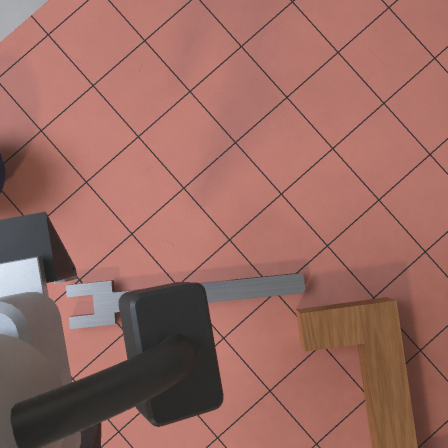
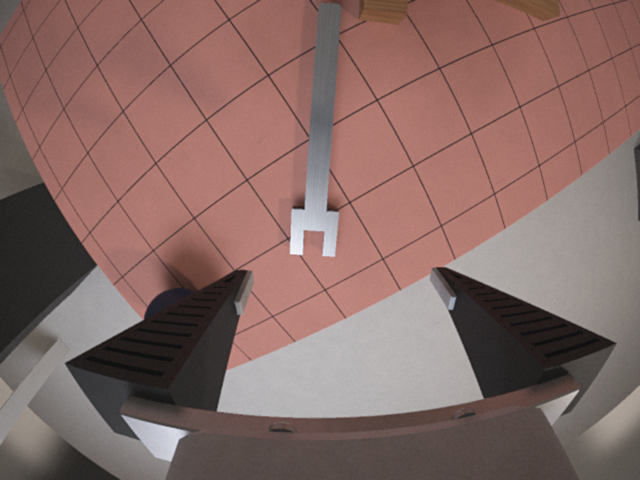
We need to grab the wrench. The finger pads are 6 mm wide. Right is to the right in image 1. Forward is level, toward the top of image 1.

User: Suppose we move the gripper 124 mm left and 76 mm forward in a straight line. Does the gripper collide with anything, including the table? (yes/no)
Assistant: no
